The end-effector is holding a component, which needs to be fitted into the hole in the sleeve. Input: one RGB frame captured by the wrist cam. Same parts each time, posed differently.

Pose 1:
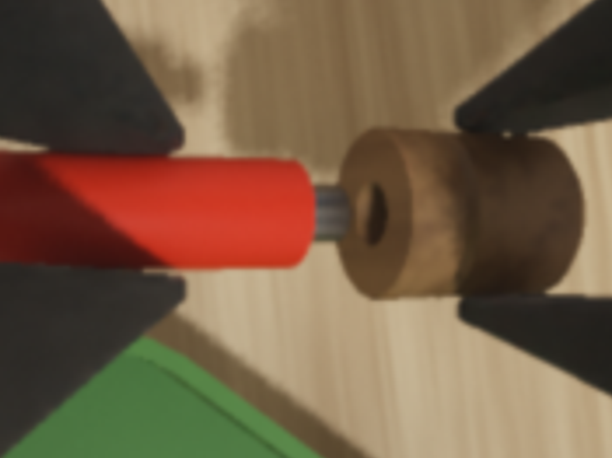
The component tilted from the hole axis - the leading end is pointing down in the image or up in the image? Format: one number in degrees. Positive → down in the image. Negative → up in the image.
0.0
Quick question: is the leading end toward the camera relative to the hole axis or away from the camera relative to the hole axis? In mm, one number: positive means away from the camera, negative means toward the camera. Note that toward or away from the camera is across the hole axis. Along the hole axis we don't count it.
0.0
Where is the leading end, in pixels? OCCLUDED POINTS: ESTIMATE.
[337, 213]
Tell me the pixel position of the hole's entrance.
[371, 213]
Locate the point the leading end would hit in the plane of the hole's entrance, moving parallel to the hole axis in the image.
[371, 213]
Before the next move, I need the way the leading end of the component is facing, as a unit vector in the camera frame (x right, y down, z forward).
[0.77, 0.01, 0.64]

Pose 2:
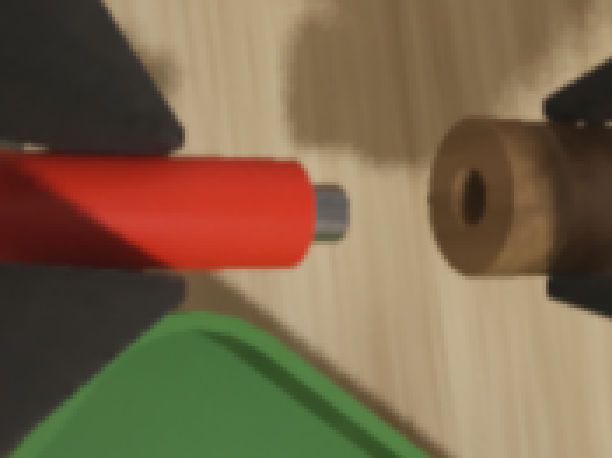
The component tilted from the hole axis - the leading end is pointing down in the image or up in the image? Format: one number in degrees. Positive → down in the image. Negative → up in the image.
-0.1
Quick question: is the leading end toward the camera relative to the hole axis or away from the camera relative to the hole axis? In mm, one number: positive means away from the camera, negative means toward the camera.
-1.7
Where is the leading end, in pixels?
[337, 213]
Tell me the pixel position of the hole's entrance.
[469, 197]
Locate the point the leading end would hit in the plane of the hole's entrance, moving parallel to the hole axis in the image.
[477, 214]
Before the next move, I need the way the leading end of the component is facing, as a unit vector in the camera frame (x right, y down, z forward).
[0.77, 0.01, 0.64]

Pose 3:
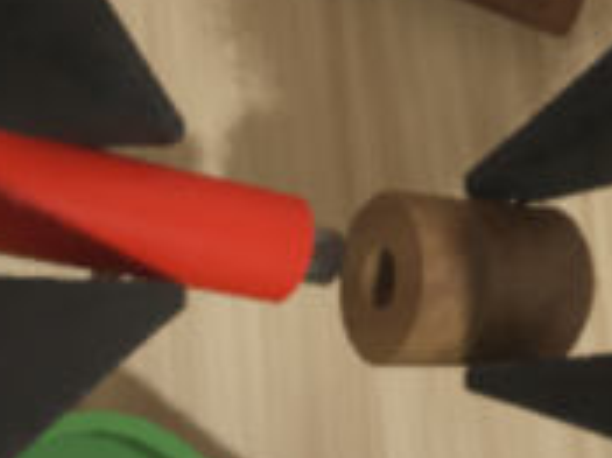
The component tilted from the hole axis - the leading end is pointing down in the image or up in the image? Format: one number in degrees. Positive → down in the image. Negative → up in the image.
7.6
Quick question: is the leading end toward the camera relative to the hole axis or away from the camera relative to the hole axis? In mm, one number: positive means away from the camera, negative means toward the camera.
4.0
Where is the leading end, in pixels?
[330, 258]
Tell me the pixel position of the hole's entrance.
[378, 278]
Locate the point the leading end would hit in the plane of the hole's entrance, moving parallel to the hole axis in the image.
[362, 260]
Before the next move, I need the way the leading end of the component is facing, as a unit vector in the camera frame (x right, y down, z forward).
[0.73, 0.21, 0.65]

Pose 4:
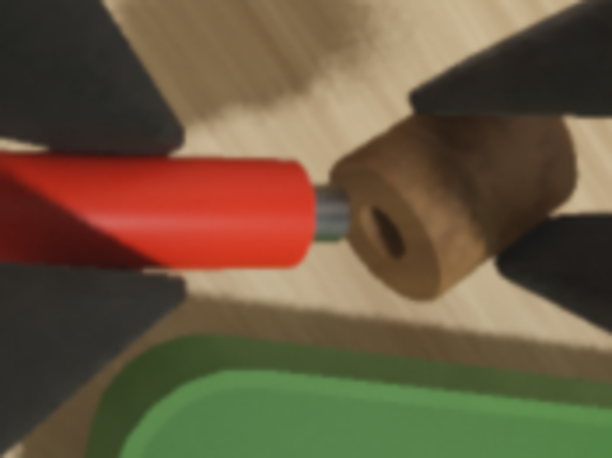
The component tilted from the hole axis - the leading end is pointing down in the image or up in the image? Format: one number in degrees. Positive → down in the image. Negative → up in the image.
30.1
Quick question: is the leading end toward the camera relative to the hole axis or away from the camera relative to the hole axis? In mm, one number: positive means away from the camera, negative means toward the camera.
-2.1
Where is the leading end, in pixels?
[337, 213]
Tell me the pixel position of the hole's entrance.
[382, 233]
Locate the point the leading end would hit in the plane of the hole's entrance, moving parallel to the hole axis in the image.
[366, 194]
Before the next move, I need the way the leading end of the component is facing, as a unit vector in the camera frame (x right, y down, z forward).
[0.77, 0.01, 0.64]
